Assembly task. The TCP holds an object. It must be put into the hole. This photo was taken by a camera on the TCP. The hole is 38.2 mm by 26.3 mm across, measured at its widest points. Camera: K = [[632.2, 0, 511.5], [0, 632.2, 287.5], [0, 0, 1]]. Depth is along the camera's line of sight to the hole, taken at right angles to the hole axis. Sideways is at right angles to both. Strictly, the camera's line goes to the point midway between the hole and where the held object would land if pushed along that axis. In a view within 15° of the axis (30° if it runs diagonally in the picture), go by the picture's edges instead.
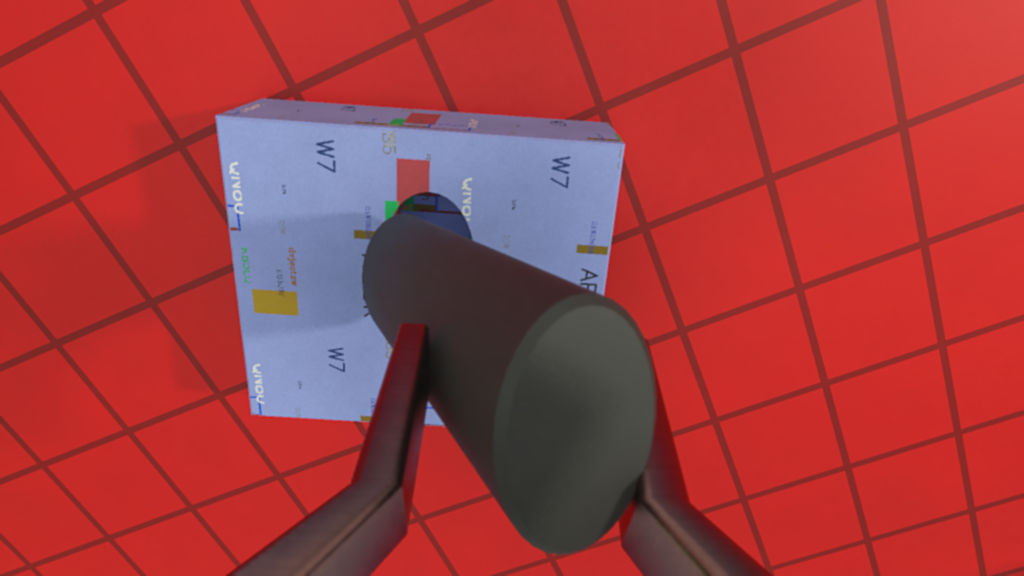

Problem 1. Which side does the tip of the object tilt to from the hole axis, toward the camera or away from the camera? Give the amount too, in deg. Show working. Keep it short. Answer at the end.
Tip at (403, 277)
50 mm back along its center line: (457, 324)
If it were straight, that would be at (362, 376)
The difference has a component of 69.9 px toward the camera
At about 4.42 px/mm, that's 69.9 / 4.42 = 15.8 mm
Its rear end leans asin(15.8 / 50) = 18° that way, so its tip points away from the camera
=> away, 18°
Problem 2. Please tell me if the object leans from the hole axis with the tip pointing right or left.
left
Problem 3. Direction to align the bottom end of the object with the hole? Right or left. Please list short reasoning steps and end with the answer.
Tip at (403, 277), hole at (428, 255)
Gap along the axis ≈ 15.9 mm
Pushed straight in, it lands at (412, 255)
Its miss has a component of 15.1 px left
Scale that way ≈ 3.47 px/mm
Offset = 15.1 / 3.47 = 4.4 mm
=> right
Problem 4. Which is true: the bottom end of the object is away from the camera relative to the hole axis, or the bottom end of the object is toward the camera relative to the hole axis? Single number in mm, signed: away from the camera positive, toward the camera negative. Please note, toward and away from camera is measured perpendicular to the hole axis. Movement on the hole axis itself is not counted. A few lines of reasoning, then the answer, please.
Tip at (403, 277), hole at (428, 255)
Gap along the axis ≈ 15.9 mm
Pushed straight in, it lands at (412, 255)
Its miss has a component of 5.8 px away from the camera
Scale that way ≈ 3.17 px/mm
Offset = 5.8 / 3.17 = 1.8 mm
=> 1.8
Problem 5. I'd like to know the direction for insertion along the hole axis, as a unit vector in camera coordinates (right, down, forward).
[0.01, -0.41, 0.91]
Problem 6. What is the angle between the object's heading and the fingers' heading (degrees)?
38°
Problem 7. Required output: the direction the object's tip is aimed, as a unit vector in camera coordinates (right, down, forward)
[-0.37, -0.20, 0.91]
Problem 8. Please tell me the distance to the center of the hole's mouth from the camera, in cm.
18.6 cm
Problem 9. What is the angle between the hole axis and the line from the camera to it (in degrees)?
22°
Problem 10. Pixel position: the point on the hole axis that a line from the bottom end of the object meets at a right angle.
(421, 277)
